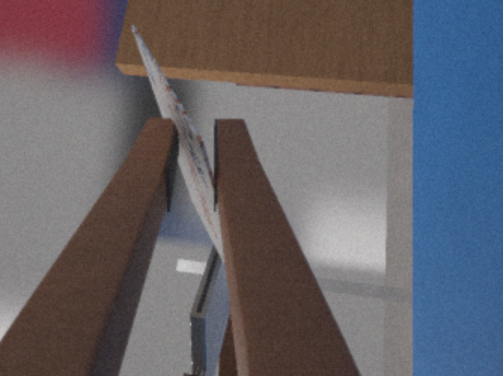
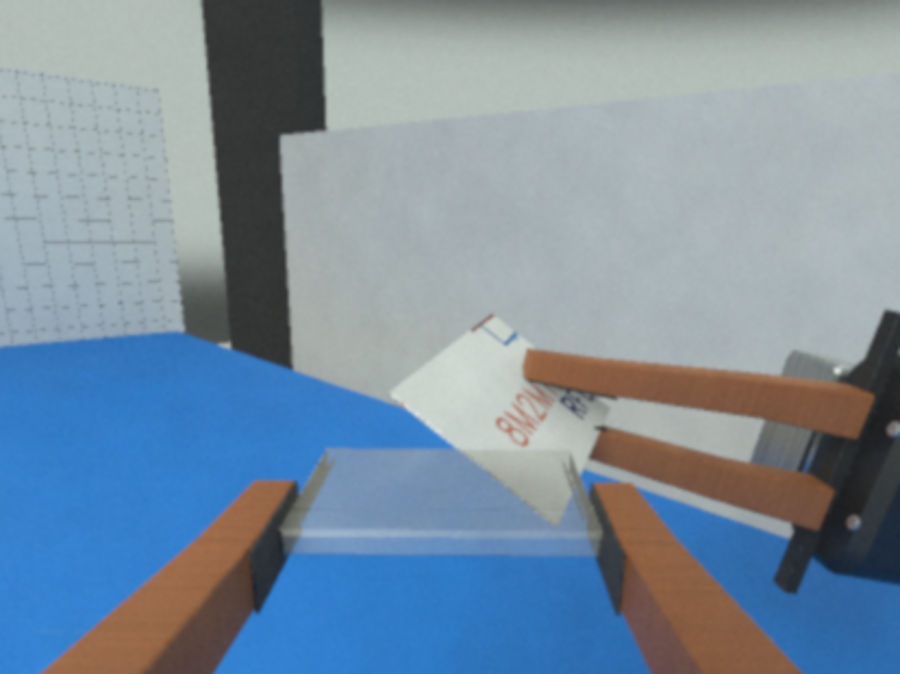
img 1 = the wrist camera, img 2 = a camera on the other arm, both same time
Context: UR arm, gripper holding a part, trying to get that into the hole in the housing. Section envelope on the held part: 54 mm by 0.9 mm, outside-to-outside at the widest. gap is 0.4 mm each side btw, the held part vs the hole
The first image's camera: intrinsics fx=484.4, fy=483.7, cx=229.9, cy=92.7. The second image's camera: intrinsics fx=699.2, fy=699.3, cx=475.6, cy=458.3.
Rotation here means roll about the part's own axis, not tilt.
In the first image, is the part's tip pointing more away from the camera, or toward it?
Away
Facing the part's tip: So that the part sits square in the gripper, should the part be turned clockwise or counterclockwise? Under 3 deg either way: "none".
Counterclockwise
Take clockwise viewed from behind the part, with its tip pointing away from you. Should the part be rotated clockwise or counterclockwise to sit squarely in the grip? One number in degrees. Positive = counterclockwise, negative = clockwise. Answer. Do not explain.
-24
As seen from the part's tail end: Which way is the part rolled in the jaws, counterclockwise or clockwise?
Counterclockwise
